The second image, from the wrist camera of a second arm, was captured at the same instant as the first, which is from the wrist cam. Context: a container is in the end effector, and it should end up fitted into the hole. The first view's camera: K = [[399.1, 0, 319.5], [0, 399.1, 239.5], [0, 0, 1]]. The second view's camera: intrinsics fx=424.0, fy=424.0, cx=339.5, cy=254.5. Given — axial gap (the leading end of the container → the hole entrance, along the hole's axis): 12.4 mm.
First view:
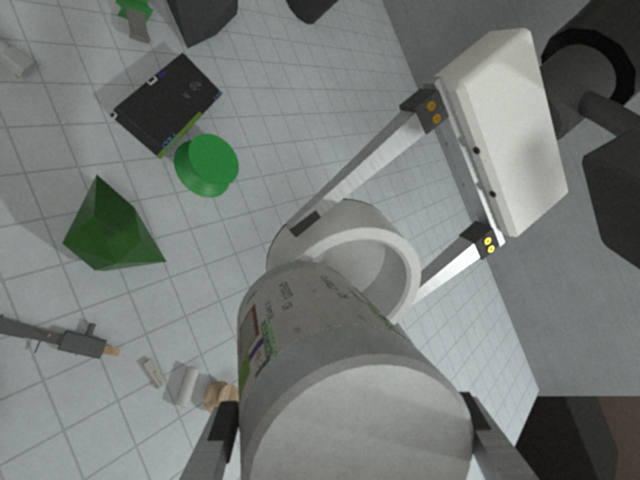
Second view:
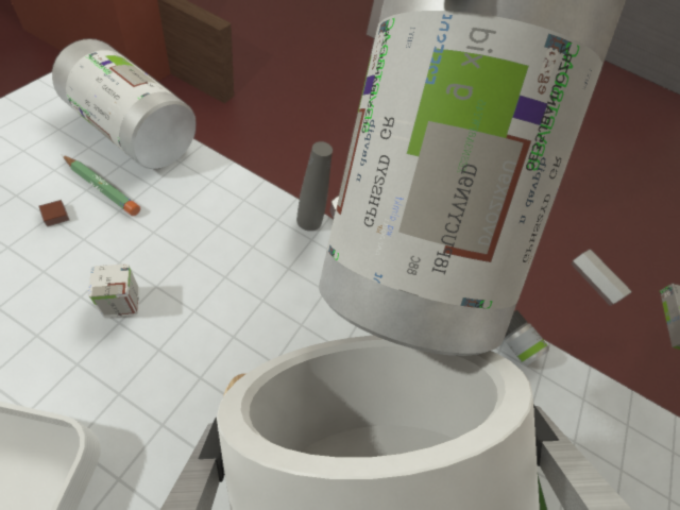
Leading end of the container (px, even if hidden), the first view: [300, 320]
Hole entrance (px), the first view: [352, 294]
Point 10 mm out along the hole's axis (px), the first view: [358, 305]
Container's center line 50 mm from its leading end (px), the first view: [320, 366]
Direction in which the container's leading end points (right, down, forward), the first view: [-0.21, -0.18, 0.96]
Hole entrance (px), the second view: [369, 381]
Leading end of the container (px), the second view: [407, 310]
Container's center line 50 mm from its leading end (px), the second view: [448, 170]
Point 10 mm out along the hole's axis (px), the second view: [366, 348]
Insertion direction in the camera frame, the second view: [0.11, 0.99, 0.12]
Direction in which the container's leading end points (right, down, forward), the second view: [-0.22, 0.94, 0.25]
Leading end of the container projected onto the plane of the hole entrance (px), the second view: [410, 343]
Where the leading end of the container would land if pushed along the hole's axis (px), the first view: [295, 305]
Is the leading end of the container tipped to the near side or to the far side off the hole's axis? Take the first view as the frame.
Far side
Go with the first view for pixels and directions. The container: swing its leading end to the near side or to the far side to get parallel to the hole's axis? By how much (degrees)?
Near side, 20°
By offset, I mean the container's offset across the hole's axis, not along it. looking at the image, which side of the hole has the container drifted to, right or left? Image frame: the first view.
left
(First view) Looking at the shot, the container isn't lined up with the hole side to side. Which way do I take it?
Right
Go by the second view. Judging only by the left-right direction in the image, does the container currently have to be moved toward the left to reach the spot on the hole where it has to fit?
Yes
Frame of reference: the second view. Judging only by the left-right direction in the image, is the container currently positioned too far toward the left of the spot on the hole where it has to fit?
No
